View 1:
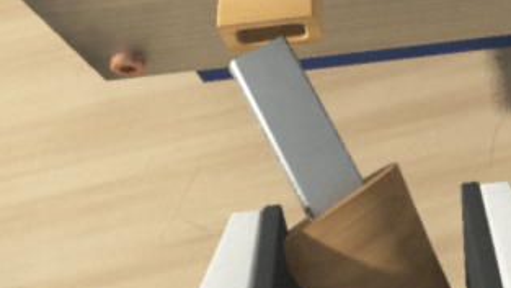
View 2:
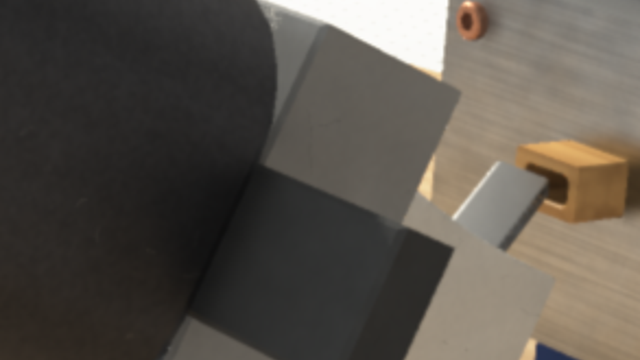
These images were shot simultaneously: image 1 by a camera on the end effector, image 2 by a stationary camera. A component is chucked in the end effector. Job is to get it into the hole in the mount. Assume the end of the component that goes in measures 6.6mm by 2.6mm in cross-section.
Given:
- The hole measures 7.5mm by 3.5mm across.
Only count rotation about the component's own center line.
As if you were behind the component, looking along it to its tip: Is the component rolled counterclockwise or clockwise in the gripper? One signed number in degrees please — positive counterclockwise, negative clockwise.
-23

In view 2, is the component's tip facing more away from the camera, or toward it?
away

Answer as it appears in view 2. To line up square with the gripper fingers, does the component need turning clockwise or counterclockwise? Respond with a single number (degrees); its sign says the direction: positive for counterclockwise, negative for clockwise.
23

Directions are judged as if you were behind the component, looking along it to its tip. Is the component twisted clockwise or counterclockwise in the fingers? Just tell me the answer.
clockwise
